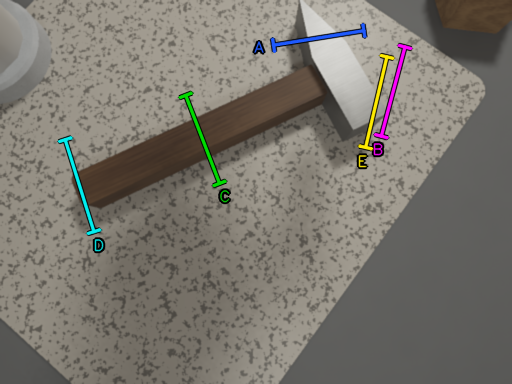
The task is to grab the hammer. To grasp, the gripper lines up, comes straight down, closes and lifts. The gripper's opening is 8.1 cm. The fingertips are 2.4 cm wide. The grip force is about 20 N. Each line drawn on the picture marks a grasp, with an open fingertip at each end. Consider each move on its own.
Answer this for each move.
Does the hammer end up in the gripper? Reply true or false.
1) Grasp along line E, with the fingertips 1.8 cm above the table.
false
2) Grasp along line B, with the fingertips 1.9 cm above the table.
false
